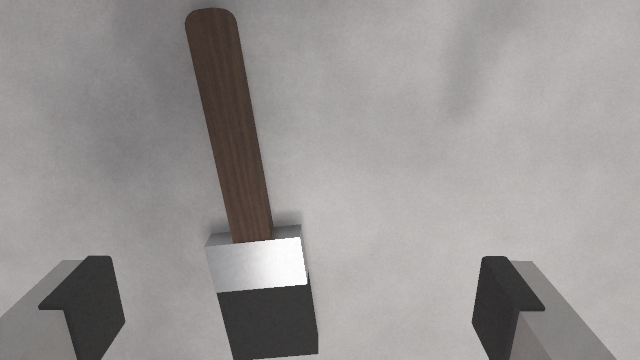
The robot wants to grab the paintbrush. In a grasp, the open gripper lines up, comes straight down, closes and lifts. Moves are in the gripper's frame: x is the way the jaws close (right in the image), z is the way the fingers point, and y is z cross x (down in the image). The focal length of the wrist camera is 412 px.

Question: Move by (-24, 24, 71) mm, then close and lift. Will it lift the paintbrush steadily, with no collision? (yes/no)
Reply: yes
